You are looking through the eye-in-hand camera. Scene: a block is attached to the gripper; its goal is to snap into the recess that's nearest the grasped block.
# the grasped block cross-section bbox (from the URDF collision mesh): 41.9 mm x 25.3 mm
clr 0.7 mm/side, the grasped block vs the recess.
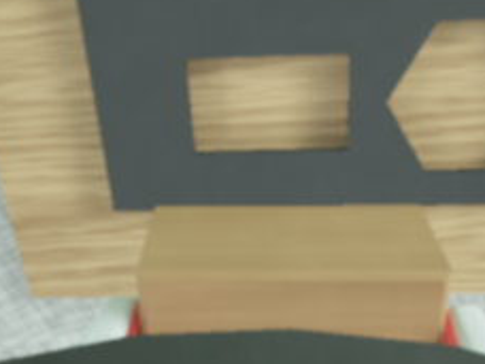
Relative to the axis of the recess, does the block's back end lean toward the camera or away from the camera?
toward
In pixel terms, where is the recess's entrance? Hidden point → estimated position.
x=268, y=106
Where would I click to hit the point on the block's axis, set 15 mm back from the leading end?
x=290, y=321
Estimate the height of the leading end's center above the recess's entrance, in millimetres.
87 mm
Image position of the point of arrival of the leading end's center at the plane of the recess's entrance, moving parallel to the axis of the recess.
x=292, y=99
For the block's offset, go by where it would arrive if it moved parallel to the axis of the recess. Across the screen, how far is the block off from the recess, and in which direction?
6 mm to the right
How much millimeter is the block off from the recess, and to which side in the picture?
6 mm to the right
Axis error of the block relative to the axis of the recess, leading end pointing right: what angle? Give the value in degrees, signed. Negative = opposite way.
-3.0
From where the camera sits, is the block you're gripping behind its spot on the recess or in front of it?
In front
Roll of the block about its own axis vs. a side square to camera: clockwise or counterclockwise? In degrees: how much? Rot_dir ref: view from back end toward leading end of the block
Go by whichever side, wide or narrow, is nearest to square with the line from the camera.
clockwise, 4.9°
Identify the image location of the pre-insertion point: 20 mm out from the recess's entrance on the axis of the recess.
x=265, y=133
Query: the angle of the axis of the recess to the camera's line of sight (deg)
19.5°
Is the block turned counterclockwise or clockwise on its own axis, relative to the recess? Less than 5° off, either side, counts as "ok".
ok
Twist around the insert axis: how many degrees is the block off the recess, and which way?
2.7°, clockwise
